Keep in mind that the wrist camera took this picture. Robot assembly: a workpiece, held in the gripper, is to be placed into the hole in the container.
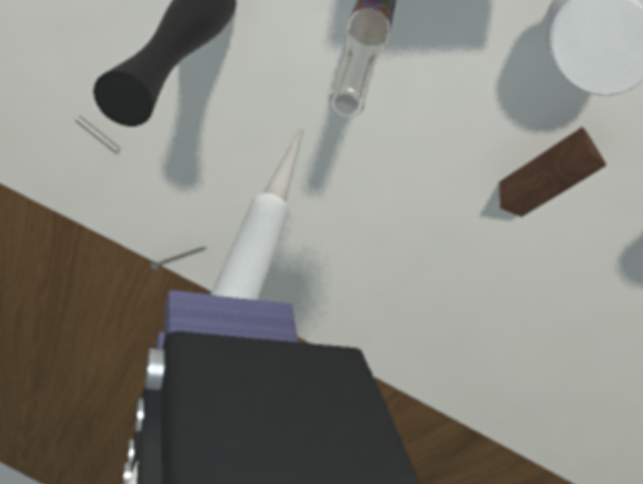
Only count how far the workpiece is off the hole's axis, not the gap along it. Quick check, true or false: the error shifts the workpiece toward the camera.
True
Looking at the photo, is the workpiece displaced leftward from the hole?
Yes
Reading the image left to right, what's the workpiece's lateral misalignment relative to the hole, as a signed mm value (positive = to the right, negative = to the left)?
-8 mm
